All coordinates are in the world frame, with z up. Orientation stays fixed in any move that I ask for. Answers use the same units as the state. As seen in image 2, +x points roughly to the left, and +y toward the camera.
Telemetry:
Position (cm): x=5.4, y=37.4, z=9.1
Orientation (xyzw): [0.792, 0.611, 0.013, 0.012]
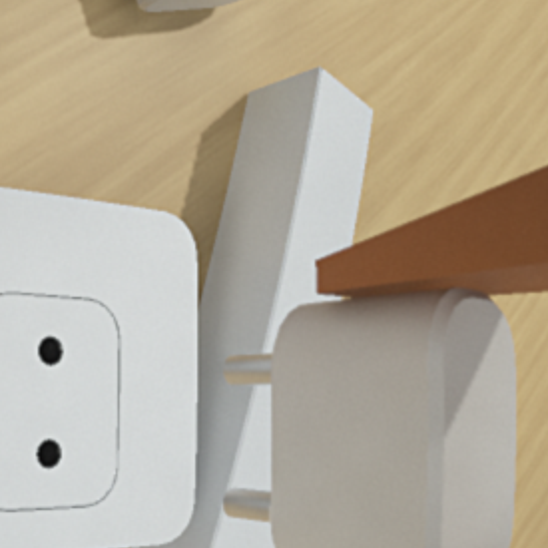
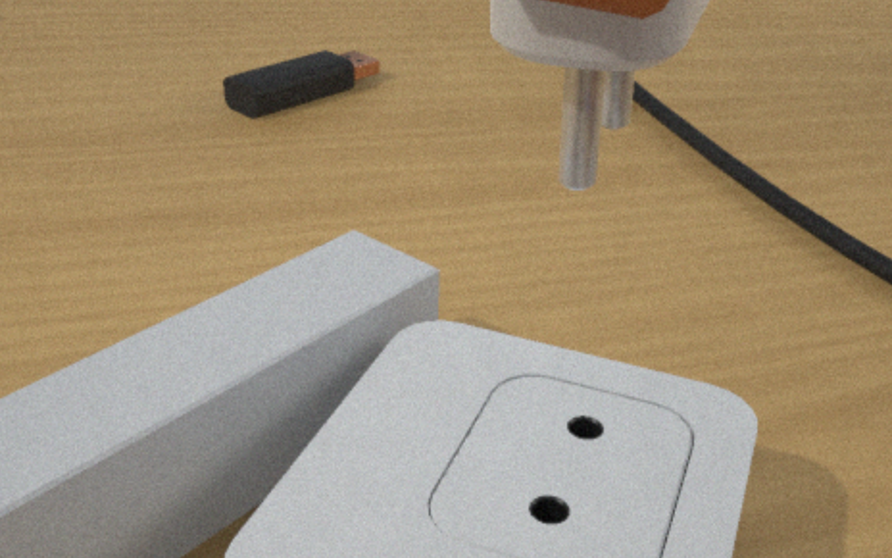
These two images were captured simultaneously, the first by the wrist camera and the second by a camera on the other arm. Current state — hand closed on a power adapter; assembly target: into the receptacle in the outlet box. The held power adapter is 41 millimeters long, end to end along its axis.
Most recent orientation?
[0.792, 0.611, 0.013, 0.012]
